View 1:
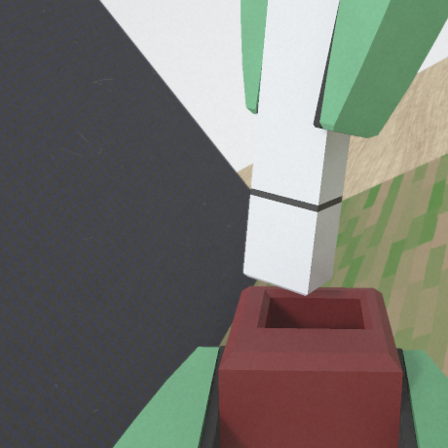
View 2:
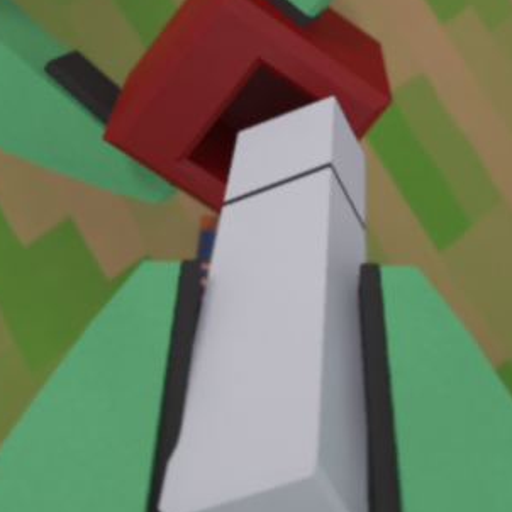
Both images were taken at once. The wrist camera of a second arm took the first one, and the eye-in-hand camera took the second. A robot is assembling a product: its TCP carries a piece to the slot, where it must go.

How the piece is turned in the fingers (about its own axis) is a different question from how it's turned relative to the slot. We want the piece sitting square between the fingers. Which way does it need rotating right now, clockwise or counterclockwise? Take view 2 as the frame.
It needs rotating clockwise, by 26.7°.
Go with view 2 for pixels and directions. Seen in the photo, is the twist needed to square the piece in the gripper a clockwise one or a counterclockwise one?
It's a clockwise twist.
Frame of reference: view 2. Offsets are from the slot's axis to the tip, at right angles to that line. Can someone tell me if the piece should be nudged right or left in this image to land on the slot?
It should be nudged left.
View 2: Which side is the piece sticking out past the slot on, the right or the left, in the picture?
right
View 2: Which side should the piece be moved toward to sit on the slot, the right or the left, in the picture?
left
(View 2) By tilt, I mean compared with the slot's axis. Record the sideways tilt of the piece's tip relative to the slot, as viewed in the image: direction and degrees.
Right, 3.1°
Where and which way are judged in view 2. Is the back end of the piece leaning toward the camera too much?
No
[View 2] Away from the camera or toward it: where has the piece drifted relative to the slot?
Toward it
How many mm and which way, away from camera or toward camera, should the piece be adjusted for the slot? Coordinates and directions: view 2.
3 mm away from the camera.
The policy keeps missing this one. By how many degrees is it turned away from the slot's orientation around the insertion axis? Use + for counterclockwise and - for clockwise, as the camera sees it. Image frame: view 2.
-28.3°
